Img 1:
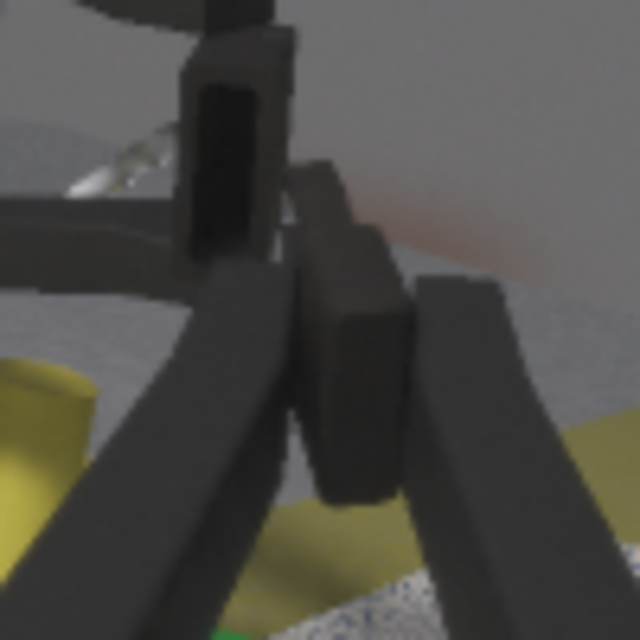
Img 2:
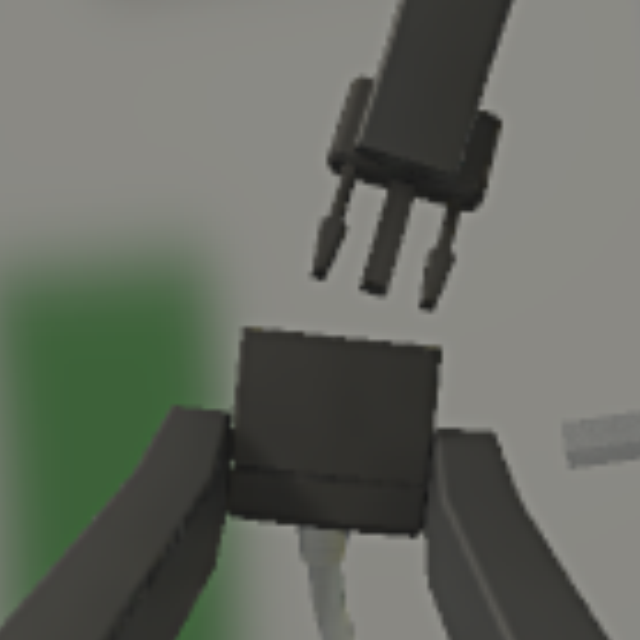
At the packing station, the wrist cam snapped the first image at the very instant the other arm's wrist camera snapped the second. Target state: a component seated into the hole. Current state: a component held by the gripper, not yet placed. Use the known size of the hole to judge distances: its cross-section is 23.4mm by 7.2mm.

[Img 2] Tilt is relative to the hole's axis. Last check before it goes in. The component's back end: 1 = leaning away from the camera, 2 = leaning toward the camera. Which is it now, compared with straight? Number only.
1
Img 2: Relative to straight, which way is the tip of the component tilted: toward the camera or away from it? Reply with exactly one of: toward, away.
toward
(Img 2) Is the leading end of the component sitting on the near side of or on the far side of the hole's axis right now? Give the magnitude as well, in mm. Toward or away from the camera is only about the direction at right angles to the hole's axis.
far side, 10.6 mm
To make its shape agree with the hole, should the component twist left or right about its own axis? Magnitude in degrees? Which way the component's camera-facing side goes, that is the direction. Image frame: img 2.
left, 3°
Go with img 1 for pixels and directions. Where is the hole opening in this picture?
(223, 178)
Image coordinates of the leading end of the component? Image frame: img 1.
(305, 236)
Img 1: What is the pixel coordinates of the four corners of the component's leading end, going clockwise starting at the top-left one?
(282, 162), (332, 160), (326, 304), (279, 307)
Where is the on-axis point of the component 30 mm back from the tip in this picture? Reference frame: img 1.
(359, 391)
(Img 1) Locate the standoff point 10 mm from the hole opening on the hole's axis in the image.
(211, 205)
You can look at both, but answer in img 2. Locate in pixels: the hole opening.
(343, 337)
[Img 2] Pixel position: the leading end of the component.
(373, 290)
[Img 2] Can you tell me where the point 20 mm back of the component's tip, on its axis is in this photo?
(406, 176)
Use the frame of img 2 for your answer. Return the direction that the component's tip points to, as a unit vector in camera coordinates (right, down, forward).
[-0.25, 0.84, -0.48]
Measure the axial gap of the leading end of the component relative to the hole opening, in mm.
7.5 mm
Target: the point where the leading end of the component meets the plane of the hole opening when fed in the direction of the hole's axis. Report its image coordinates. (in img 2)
(368, 338)
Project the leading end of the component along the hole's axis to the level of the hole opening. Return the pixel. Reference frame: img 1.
(309, 214)
